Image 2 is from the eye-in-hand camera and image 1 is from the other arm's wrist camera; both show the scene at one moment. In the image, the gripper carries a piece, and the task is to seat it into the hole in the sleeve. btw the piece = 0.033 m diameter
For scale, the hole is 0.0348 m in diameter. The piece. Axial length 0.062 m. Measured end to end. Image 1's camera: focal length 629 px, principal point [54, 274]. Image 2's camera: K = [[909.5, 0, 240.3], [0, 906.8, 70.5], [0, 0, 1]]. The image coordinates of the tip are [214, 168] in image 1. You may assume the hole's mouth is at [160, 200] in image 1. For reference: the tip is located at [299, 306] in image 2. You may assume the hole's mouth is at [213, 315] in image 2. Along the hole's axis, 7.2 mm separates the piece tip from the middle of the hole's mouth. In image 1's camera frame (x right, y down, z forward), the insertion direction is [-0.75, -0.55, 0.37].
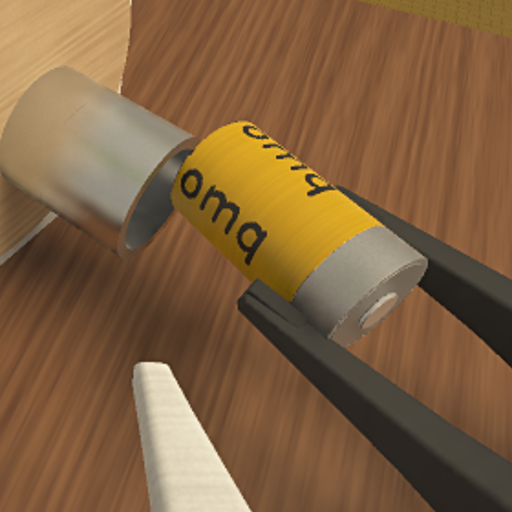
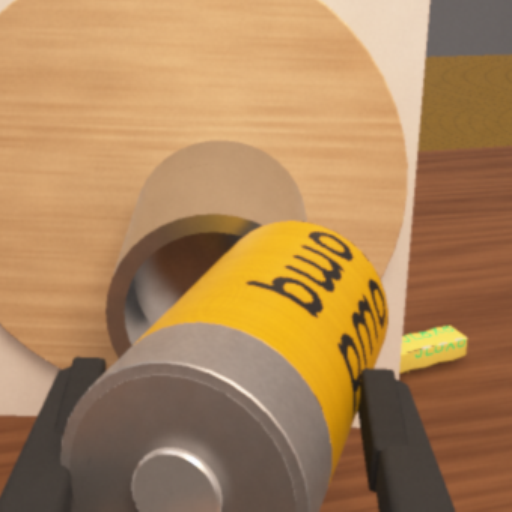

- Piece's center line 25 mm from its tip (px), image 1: [273, 219]
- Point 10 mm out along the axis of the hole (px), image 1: [188, 217]
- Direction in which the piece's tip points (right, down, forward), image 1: [-0.52, -0.66, 0.54]
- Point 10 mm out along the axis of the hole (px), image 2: [211, 341]
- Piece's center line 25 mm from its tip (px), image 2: [261, 364]
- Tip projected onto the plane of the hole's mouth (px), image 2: [297, 288]
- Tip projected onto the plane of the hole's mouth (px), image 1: [194, 157]

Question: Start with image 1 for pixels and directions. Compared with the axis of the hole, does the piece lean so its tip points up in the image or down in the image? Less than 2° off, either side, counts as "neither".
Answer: Up

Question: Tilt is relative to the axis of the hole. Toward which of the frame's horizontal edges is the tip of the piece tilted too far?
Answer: Toward the top edge

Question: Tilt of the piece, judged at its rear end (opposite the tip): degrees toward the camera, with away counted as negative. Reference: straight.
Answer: 15°

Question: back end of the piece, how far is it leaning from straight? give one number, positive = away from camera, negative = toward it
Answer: -15°

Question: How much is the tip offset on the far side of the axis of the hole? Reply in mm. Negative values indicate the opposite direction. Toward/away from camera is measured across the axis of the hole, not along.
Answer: 6

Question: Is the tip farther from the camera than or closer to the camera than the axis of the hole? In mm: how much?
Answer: 6 mm farther

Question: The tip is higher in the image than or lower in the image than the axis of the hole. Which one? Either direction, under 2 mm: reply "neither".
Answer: Higher

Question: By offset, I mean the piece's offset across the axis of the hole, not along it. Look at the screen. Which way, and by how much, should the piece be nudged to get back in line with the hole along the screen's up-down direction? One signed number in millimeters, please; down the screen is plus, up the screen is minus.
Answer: +16 mm
